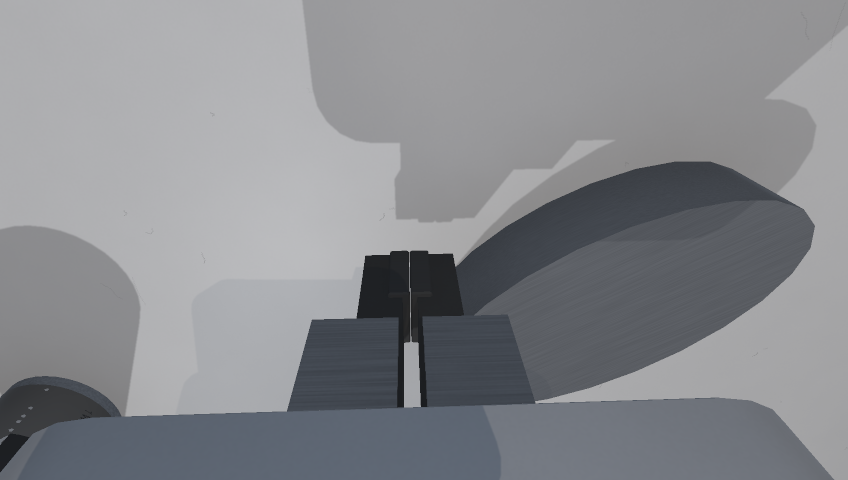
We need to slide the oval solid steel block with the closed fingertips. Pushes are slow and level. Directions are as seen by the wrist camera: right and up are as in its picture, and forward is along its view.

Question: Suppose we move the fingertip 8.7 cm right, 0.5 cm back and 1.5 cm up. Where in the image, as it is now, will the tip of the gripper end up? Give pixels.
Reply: [668, 228]

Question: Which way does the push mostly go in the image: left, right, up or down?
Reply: right

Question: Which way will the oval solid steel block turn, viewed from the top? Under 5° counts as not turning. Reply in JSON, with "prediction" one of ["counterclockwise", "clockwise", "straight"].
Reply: {"prediction": "clockwise"}

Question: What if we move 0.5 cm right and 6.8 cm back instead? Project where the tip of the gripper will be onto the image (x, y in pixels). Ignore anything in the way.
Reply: [425, 299]
